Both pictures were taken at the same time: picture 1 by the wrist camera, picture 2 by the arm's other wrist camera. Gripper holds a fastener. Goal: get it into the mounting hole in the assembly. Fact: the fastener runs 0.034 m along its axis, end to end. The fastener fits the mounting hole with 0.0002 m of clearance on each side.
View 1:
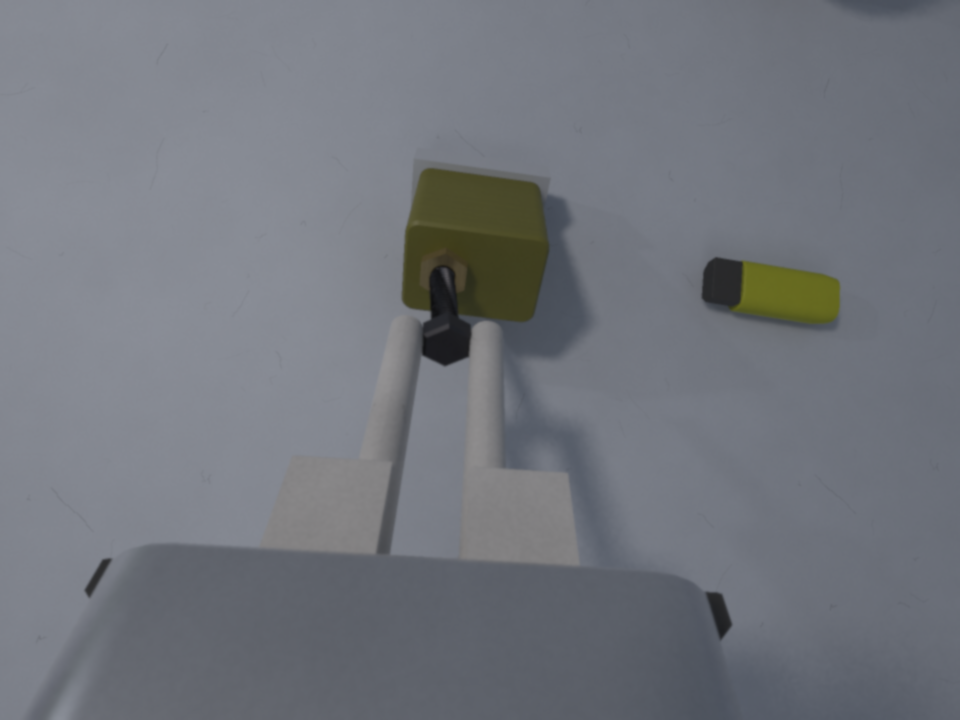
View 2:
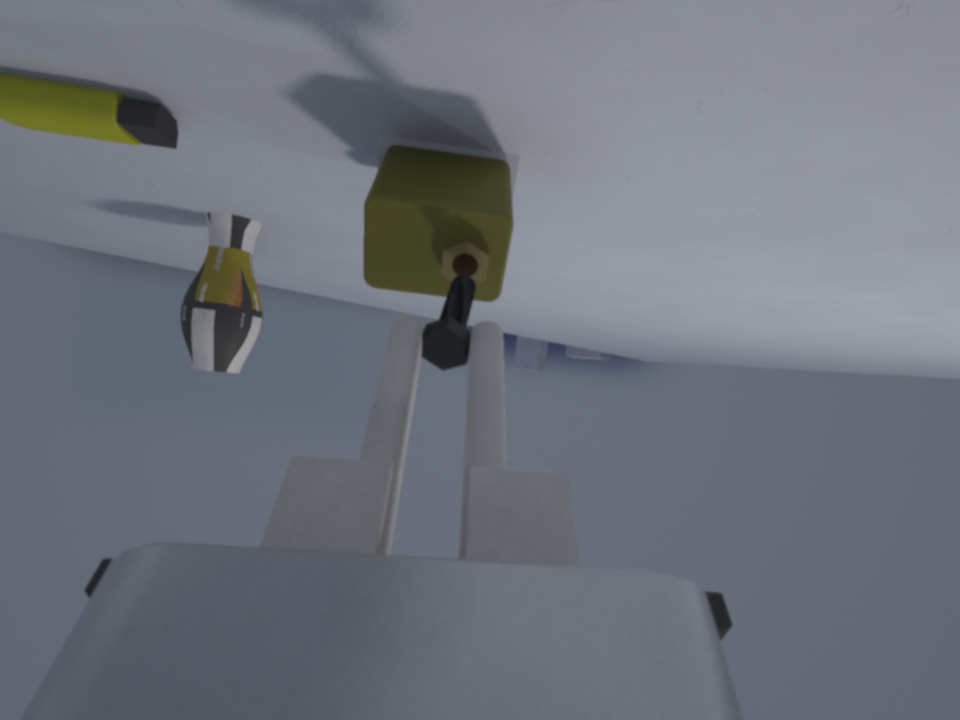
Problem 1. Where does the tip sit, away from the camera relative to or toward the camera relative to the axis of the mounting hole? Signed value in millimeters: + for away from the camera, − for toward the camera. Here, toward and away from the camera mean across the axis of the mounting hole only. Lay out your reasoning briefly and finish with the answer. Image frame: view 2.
View 2: tip at (463, 285), mounting hole at (465, 265)
View 1: tip at (441, 277), mounting hole at (443, 276)
Let g be the gap along the axis, d the offset away from view 2's camera, and s the offset to the right in view 2
s ≈ 0.1 mm
In view 2 it looks 6.0 mm out along the axis: 0.5 g + 0.87 d = 6.0
In view 1 it looks 0.4 mm out along the axis: 0.52 g - 0.85 d + 0.06 s = 0.4
Solving: g = 6.2 mm, d = 3.3 mm
Answer: 3.3
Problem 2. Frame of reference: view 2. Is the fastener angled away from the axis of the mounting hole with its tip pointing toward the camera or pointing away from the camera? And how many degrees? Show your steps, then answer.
Tip at (463, 285)
30 mm back along its center line: (446, 343)
If it were straight, that would be at (459, 345)
The difference has a component of 0.9 px toward the camera
At about 2.99 px/mm, that's 0.9 / 2.99 = 0.3 mm
Its tail end leans asin(0.3 / 30) = 1° that way, so its tip points away from the camera
Answer: Away, 1°
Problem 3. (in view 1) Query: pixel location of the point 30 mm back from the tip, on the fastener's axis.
(446, 338)
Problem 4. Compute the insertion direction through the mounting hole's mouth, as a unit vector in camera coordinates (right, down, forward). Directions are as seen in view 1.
[0.02, -0.64, 0.77]
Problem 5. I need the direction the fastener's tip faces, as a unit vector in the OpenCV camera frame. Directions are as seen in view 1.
[-0.09, -0.65, 0.76]
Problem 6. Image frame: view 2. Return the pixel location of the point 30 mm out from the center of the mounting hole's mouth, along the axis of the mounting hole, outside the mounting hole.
(460, 321)
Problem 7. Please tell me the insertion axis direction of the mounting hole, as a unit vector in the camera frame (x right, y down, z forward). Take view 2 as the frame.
[0.02, -0.64, 0.77]
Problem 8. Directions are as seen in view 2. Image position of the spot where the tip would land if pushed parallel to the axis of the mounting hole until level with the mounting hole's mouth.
(464, 274)
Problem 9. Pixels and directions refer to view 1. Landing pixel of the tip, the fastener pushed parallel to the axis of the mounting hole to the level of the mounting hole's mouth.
(443, 267)
